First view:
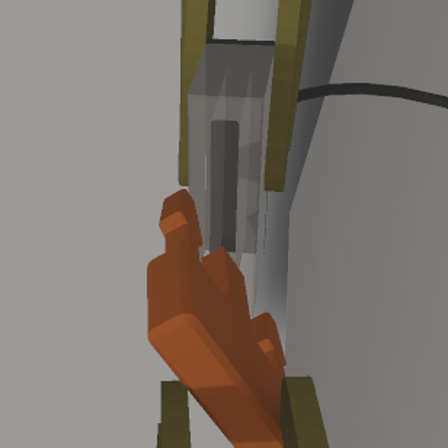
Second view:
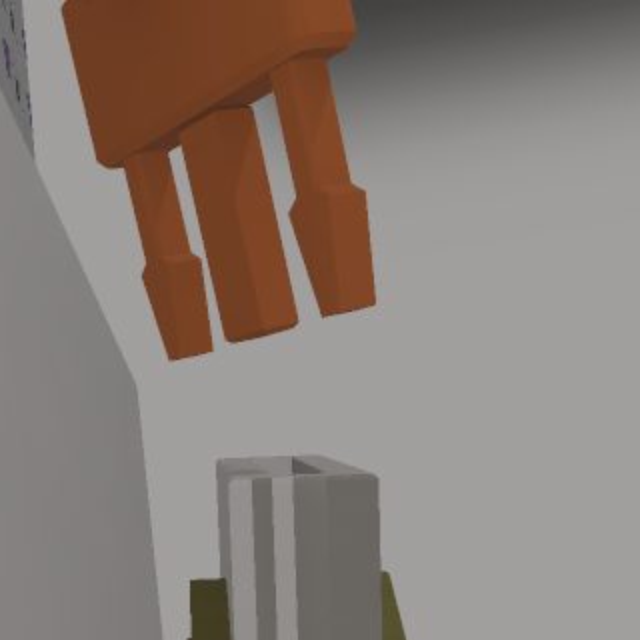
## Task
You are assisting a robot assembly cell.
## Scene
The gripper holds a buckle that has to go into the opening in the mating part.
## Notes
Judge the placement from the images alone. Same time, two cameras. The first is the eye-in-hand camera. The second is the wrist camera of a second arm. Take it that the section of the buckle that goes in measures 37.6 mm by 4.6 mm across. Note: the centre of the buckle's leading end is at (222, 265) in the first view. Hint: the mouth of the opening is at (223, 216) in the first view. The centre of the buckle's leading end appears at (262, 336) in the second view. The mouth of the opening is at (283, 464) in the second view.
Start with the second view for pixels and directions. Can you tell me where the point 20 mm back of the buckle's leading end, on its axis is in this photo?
(219, 142)

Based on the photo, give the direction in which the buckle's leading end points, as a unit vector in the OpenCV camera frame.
[0.22, 0.96, 0.17]

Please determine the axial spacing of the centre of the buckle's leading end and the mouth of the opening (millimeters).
14

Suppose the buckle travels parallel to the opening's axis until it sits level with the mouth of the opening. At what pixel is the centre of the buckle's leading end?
(267, 464)

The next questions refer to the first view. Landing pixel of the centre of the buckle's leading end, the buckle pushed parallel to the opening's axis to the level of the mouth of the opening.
(231, 226)

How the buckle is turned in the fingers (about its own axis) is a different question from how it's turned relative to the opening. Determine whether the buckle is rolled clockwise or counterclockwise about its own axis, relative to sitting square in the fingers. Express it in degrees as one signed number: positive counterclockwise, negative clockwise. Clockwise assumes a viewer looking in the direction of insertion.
+31

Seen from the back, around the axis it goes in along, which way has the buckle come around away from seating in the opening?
Counterclockwise

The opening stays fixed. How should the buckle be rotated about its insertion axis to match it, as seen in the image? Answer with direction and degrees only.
clockwise 31 degrees

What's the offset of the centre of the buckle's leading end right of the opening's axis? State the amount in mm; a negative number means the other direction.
+2

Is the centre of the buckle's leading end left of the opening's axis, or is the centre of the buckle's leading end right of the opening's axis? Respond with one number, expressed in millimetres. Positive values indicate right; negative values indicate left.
+2

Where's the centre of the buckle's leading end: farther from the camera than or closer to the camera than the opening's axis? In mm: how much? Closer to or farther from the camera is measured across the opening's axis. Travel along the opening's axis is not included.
2 mm farther

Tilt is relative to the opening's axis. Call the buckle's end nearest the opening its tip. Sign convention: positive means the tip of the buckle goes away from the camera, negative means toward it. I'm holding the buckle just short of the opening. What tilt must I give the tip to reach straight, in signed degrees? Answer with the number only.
-2

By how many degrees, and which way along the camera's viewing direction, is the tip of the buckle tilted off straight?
2° away from the camera

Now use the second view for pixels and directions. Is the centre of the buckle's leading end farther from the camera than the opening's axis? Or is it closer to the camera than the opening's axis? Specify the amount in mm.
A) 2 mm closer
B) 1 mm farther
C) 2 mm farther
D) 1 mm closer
C
